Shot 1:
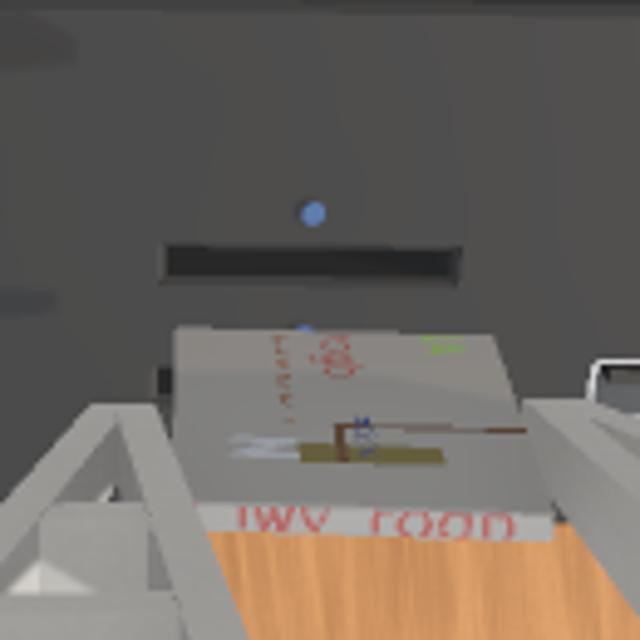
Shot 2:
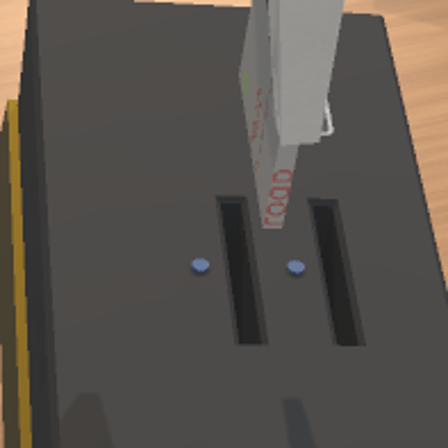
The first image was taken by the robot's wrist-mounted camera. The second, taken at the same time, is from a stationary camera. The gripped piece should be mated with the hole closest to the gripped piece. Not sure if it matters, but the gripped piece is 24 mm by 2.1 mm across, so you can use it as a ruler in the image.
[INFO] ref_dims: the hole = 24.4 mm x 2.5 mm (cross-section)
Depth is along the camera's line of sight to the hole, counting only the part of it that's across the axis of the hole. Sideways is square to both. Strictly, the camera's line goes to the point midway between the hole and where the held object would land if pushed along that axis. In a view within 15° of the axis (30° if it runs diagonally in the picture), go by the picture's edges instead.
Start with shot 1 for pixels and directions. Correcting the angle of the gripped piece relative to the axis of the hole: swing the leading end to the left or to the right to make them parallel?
Left

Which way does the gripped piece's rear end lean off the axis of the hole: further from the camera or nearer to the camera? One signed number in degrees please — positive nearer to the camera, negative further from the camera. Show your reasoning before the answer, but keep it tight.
If it were straight, the gripped piece would be seen about 24° from end-on
It's seen about 21° from end-on
Its rear end leans 24 - 21 = 3° nearer to the camera, so its leading end points further from the camera
Final answer: +3

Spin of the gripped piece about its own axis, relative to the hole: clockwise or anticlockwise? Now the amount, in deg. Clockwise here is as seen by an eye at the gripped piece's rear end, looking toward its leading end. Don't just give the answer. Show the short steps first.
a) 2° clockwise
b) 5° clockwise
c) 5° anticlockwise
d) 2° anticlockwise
Across its leading end, its midline runs from [175, 339] to [491, 347]
Matched to the hole, that would run from [175, 335] to [491, 351]
So it's rolled about 2° anticlockwise
Final answer: d

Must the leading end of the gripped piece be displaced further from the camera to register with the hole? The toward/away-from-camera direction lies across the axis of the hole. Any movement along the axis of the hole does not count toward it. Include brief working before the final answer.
Shot 1: leading end at [332, 343], hole at [308, 265]
Shot 2: leading end at [259, 150], hole at [241, 267]
Let g be the gap along the axis, d the offset away from shot 1's camera, and s the offset to the right in shot 1
s ≈ -0.7 mm
In shot 1 it looks 6.2 mm out along the axis: 0.38 g + 0.93 d = 6.2
In shot 2 it looks 13.3 mm out along the axis: 0.74 g + 0.42 d + 0.53 s = 13.3
Solving: g = 19.1 mm, d = -1.1 mm
Final answer: Yes

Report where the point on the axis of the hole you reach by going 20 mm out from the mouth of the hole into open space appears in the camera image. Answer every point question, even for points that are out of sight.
[348, 355]

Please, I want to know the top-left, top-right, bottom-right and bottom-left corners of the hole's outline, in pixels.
[166, 249], [454, 253], [450, 281], [164, 277]

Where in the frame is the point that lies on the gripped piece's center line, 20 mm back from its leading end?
[348, 447]

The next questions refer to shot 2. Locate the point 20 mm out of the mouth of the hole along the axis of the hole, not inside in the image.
[265, 138]

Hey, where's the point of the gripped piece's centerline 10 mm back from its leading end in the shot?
[271, 88]

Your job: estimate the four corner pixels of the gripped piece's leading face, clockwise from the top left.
[238, 76], [256, 76], [281, 229], [262, 229]

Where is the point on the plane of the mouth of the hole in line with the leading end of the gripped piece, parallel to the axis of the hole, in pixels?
[236, 274]

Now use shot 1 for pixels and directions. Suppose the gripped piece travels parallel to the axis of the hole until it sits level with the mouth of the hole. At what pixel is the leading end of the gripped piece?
[296, 258]

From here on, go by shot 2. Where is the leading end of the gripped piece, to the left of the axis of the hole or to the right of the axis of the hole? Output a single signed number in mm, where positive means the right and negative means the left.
-0.3

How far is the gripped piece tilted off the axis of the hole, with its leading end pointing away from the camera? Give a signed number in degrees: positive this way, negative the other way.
+6

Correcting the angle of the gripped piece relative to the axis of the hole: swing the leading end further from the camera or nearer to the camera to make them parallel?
Nearer
